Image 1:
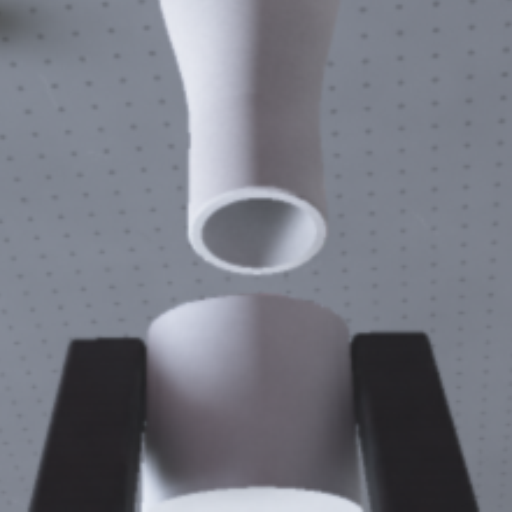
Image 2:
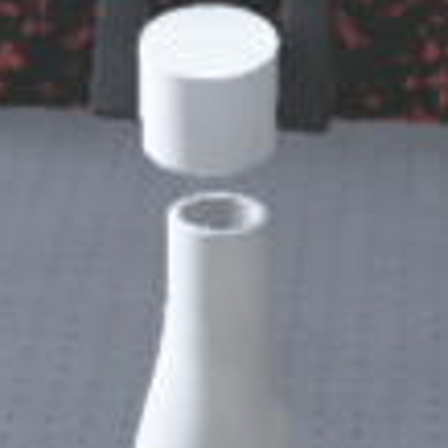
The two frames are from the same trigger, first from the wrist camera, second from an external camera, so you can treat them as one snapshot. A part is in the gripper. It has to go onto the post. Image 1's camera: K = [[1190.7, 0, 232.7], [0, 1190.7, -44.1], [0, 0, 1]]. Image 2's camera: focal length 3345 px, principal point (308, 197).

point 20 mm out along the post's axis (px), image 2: (220, 104)
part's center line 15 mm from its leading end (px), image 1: (251, 472)
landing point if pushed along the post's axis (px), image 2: (209, 212)
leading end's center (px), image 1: (248, 333)
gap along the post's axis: 13.5 mm
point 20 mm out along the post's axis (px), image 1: (263, 384)
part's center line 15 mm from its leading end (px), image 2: (209, 64)

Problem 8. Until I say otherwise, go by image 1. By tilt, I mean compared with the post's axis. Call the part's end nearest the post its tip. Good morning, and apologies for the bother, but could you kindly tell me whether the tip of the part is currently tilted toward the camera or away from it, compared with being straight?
Toward

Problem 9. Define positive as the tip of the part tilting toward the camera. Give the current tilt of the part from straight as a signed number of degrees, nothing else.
11
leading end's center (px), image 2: (210, 139)

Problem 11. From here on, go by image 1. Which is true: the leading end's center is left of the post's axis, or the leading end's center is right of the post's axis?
left
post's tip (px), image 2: (218, 212)
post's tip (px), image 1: (258, 234)
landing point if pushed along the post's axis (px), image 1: (245, 235)
